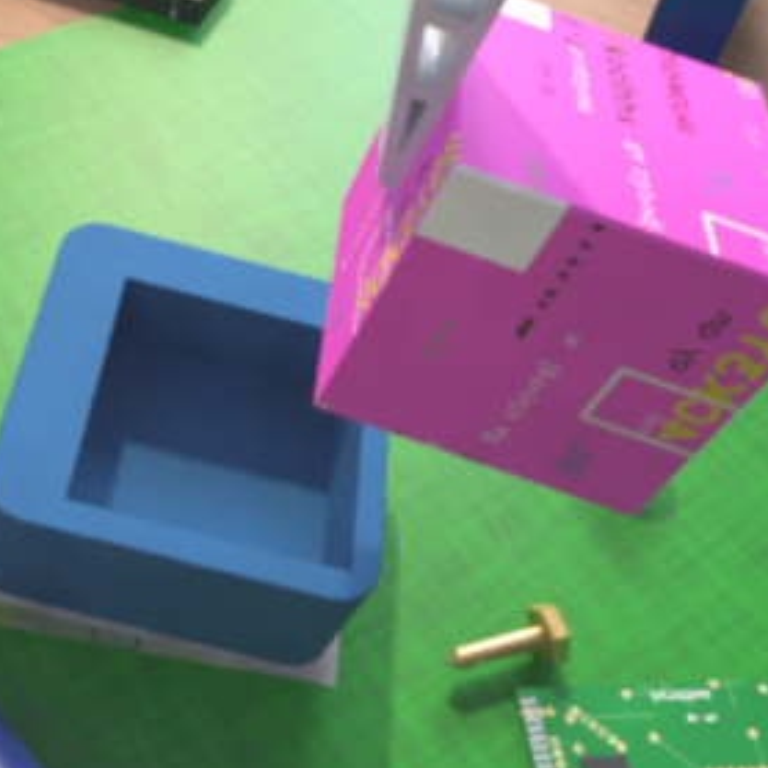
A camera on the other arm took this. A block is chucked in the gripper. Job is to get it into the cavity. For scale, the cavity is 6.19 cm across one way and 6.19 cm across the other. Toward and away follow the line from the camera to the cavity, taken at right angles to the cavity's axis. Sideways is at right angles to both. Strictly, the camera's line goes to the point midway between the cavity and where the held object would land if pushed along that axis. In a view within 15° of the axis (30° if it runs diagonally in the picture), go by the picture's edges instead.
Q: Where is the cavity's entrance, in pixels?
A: (230,412)
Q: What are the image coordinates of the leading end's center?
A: (471,345)
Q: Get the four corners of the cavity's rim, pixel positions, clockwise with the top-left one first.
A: (125,276), (369,340), (352,572), (64,499)
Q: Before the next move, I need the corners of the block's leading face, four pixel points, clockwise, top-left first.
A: (344,205), (596,294), (624,514), (316,406)
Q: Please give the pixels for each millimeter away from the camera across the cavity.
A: 3.7
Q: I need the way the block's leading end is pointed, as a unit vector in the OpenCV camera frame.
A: [-0.27, 0.70, 0.66]
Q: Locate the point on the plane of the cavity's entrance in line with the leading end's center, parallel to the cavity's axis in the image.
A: (392,463)
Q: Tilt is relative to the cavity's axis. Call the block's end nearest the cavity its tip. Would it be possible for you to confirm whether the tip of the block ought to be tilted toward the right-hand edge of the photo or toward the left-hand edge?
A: It ought to be tilted toward the right-hand edge.
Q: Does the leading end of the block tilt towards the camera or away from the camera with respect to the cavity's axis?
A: Towards
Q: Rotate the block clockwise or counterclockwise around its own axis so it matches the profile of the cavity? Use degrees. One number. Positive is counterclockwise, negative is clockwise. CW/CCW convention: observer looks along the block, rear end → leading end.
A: 3
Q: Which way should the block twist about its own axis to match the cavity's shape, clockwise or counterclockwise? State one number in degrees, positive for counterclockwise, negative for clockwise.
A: 3
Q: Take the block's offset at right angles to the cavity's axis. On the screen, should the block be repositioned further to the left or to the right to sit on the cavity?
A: It should be repositioned further to the left.
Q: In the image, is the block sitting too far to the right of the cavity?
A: Yes
